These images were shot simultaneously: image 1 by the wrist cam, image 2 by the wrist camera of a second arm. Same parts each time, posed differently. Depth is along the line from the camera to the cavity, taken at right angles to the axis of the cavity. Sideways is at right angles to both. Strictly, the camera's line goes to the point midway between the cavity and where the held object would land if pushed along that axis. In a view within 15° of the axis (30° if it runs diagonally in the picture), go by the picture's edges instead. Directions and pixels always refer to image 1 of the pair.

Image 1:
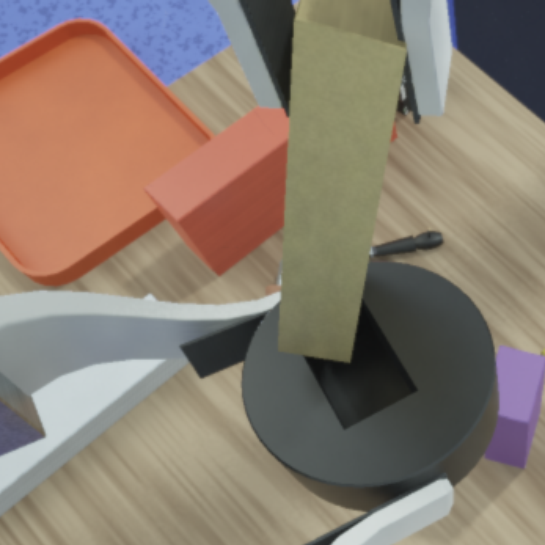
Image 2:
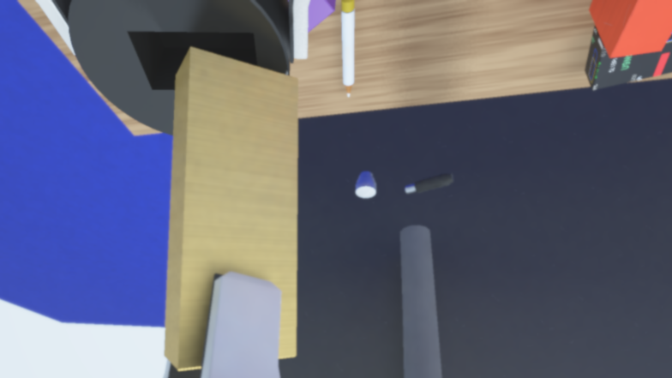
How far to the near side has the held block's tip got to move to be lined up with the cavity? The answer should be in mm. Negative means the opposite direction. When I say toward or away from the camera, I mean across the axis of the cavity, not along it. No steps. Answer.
10.9
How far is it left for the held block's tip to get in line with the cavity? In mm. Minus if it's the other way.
-0.9
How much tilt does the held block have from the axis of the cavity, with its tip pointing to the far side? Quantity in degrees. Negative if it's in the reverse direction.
-2
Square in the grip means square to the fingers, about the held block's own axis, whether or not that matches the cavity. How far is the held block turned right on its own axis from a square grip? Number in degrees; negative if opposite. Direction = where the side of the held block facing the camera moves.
6

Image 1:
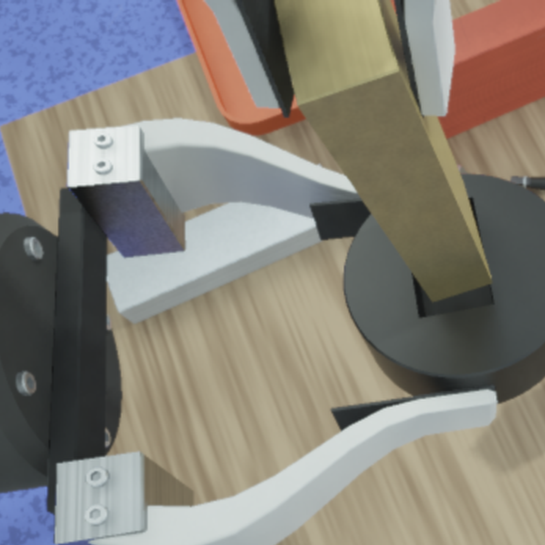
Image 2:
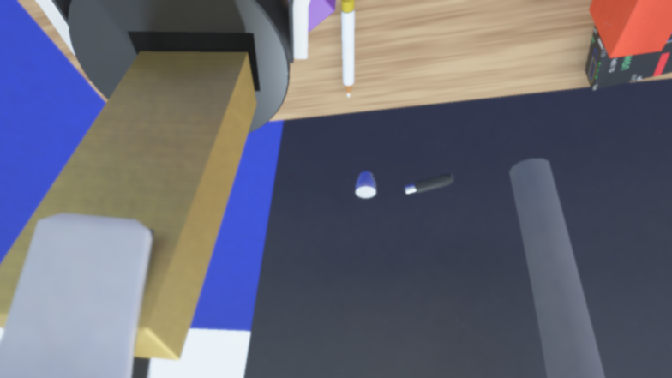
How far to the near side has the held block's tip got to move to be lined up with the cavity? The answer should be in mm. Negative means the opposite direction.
0.9
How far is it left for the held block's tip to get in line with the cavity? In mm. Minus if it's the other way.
1.2
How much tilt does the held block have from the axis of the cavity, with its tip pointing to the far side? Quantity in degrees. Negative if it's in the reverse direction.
6
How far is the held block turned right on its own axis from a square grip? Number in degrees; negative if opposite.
19

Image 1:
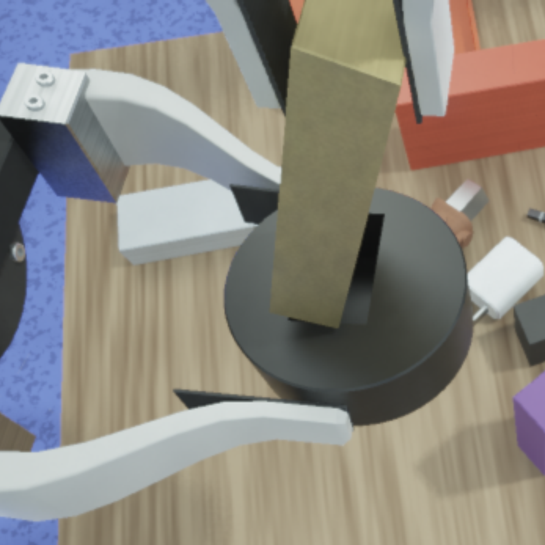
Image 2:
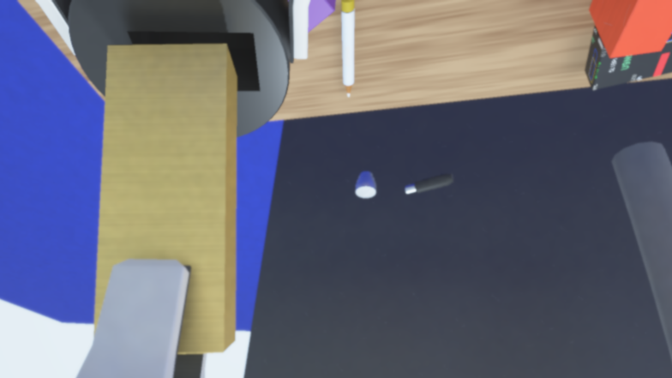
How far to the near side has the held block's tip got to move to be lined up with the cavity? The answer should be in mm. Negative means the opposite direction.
-1.8
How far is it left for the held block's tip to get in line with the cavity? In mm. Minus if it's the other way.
-5.2
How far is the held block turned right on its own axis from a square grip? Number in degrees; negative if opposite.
0

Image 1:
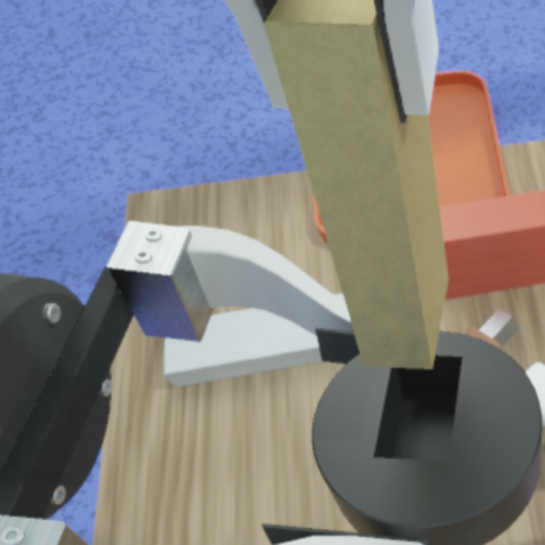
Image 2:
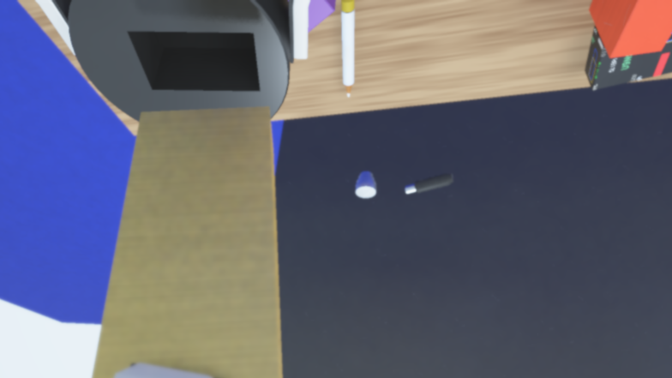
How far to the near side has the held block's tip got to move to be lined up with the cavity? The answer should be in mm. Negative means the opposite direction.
6.7
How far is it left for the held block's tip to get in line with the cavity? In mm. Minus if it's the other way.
1.7
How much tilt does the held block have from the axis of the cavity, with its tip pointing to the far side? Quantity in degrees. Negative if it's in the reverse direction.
-5
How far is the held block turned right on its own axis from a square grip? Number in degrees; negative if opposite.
0

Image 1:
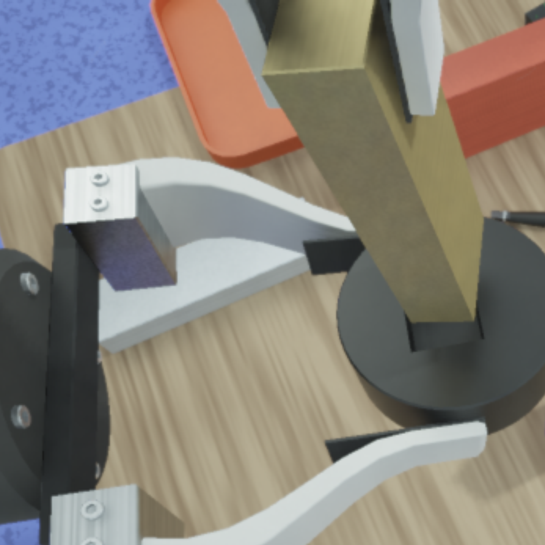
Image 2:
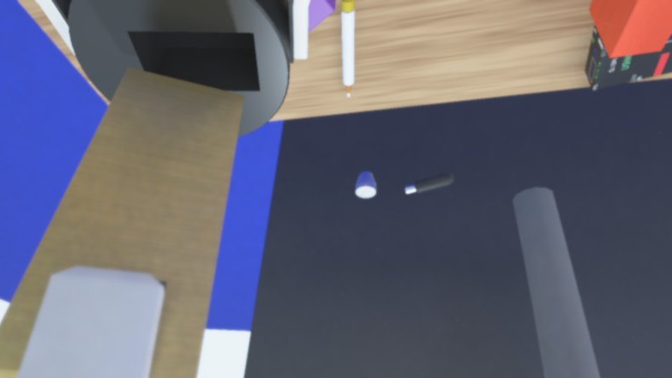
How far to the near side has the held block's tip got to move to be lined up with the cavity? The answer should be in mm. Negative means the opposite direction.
-2.3
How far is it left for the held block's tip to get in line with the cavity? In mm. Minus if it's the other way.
3.7
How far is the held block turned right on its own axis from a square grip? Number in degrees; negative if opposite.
0
